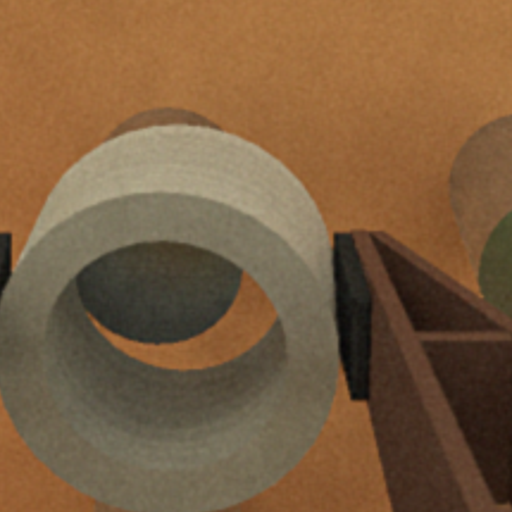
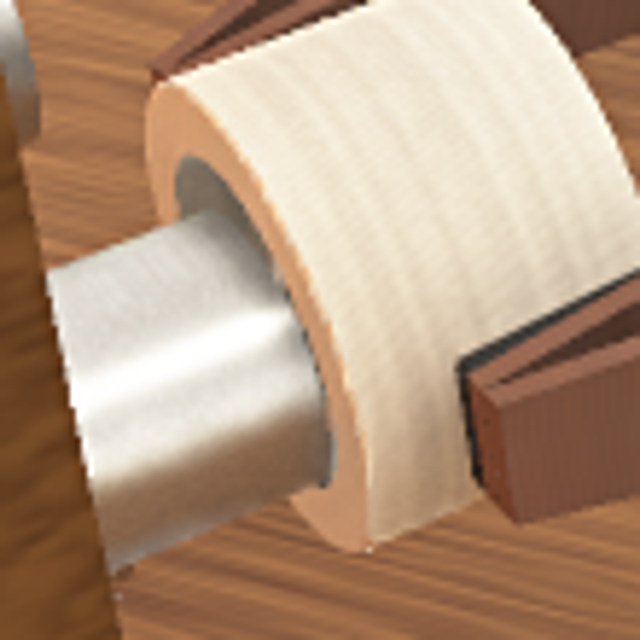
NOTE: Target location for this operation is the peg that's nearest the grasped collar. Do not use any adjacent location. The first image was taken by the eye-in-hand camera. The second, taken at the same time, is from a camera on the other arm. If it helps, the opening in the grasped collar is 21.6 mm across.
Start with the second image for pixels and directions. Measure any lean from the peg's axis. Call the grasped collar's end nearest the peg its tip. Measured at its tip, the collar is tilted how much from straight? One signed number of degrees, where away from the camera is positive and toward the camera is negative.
+2°

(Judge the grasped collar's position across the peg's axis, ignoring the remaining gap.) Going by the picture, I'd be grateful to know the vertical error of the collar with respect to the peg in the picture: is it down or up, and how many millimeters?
Up, 1.6 mm

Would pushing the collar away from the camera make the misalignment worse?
Yes

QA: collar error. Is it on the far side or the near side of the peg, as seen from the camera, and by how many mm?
Far side, 2.0 mm

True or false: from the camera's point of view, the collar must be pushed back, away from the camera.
False
